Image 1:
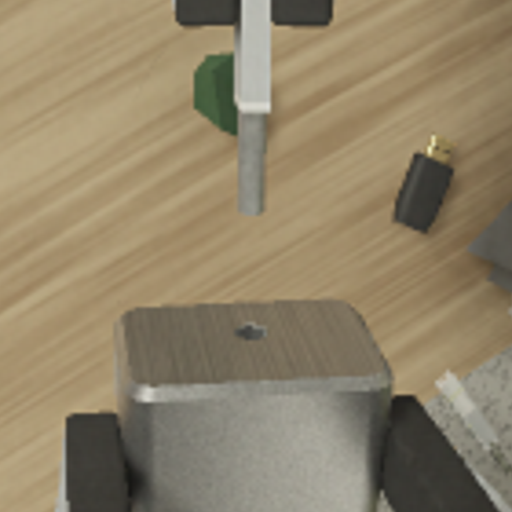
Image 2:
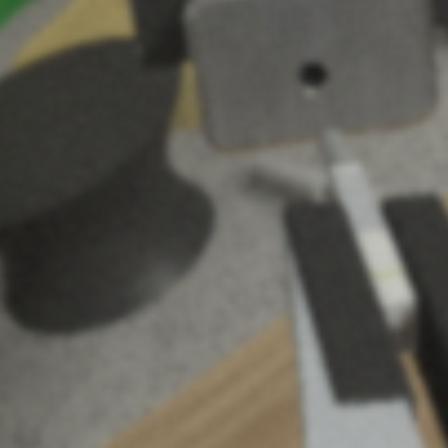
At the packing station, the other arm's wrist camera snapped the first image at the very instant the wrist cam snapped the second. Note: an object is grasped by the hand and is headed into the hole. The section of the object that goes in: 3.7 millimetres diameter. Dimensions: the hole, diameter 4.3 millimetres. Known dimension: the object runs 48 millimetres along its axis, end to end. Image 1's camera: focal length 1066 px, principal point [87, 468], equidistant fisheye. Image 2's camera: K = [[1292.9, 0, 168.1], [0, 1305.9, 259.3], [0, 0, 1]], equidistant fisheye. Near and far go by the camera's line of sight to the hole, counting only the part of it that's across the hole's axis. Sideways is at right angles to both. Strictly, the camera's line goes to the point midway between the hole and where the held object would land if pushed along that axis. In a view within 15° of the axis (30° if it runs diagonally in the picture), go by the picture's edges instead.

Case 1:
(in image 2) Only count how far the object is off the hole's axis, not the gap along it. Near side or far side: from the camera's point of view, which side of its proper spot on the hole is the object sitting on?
Far side
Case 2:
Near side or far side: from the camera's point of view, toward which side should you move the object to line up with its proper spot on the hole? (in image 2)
Near side
